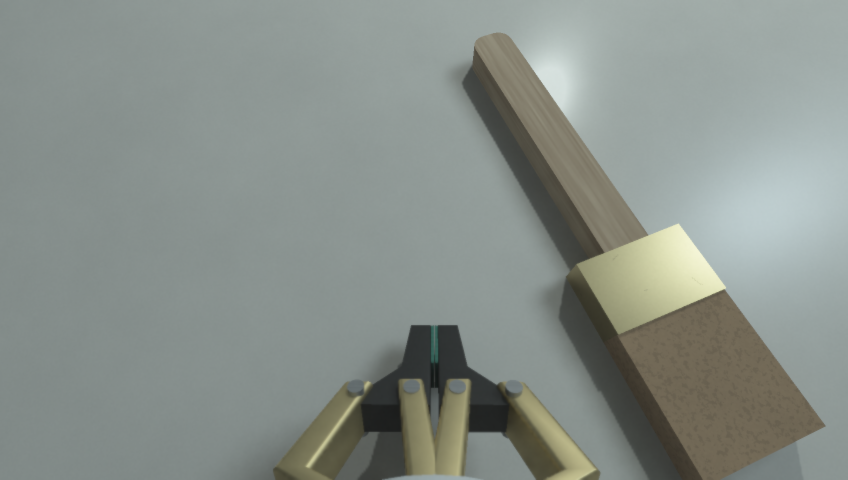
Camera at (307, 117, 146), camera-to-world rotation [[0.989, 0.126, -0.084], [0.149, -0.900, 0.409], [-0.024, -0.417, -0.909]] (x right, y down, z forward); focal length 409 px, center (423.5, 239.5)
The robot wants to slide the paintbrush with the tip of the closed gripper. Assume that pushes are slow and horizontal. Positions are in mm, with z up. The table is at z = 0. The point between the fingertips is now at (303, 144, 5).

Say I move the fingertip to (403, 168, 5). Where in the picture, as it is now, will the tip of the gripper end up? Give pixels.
(733, 311)

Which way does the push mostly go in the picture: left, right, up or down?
right

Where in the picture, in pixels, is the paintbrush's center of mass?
(613, 240)

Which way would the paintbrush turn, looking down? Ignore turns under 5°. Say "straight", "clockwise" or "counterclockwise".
counterclockwise
